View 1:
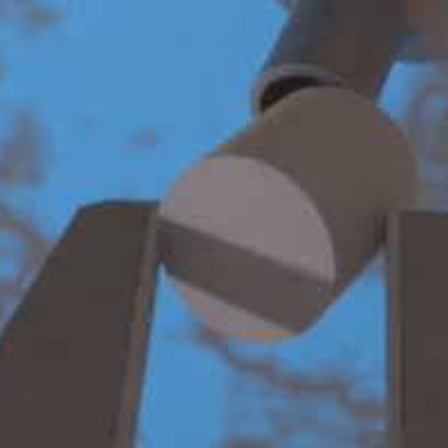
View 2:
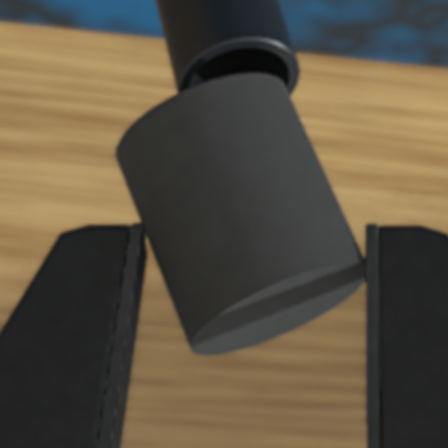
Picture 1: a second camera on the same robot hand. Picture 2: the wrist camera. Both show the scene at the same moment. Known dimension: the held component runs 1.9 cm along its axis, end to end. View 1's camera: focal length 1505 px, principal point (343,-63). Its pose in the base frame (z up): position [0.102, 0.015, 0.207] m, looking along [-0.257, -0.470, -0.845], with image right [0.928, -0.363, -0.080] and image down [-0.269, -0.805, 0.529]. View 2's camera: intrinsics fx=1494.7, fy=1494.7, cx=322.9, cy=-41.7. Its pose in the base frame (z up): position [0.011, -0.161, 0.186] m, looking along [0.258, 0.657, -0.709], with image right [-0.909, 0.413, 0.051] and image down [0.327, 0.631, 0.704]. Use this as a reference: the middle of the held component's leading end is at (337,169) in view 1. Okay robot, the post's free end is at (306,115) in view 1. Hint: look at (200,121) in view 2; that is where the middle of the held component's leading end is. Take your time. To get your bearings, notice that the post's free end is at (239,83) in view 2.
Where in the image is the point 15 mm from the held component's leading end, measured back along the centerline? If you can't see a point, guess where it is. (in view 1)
(263,233)

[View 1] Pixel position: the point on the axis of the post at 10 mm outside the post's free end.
(275,184)

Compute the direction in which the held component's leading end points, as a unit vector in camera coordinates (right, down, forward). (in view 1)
[0.41, -0.22, 0.89]

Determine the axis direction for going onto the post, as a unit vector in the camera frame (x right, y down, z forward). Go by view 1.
[0.27, -0.53, 0.80]

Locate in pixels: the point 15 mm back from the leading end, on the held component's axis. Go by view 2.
(264,270)

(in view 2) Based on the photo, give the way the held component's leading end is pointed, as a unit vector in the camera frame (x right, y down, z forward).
[-0.40, -0.81, 0.44]

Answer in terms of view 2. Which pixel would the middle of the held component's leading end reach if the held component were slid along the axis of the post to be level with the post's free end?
(191,82)

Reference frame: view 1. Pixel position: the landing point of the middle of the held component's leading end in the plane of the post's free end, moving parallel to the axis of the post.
(351,136)

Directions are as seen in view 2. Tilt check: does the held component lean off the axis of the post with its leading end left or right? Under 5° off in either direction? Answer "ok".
Left

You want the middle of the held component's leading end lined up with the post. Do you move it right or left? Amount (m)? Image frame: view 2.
Right, 0.004 m

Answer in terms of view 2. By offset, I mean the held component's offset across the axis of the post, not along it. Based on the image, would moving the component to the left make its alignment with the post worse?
Yes

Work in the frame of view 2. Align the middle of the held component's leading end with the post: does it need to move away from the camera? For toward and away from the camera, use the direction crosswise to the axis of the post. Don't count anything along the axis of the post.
Yes

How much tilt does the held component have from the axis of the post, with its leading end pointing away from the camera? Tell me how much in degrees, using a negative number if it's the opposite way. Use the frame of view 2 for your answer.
-19

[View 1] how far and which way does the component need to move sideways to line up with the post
5 mm left

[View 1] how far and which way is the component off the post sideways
5 mm right

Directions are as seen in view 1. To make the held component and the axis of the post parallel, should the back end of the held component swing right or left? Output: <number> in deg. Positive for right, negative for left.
15
